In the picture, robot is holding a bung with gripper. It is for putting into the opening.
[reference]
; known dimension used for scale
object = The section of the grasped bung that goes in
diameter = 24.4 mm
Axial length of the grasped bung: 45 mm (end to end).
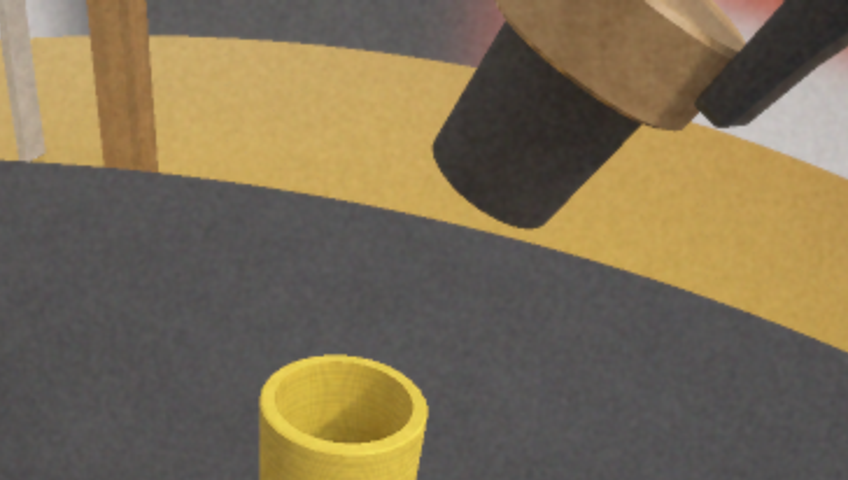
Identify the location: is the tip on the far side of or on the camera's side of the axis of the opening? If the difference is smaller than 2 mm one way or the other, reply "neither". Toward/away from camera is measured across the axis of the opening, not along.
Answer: far side
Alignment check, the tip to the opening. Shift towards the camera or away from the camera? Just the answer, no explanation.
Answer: towards
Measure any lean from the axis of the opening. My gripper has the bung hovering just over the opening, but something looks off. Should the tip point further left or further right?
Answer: Further right.
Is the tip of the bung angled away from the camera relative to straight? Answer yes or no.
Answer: yes
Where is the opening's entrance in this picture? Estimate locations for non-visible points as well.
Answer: (344, 399)
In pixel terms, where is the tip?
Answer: (493, 177)
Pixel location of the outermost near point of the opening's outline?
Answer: (333, 442)
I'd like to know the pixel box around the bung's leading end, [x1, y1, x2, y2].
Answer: [432, 130, 549, 229]
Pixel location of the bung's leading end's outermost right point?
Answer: (549, 209)
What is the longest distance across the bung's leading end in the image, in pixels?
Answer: 139 px
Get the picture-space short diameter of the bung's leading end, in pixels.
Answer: 64 px
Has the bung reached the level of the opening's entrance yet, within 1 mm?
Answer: no
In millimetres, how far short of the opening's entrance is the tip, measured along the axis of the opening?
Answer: 41.6 mm
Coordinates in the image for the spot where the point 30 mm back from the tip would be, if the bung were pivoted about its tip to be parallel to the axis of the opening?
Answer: (514, 1)
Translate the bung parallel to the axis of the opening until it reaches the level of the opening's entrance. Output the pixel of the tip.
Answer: (458, 382)
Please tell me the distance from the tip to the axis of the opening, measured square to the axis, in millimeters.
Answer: 23.8 mm
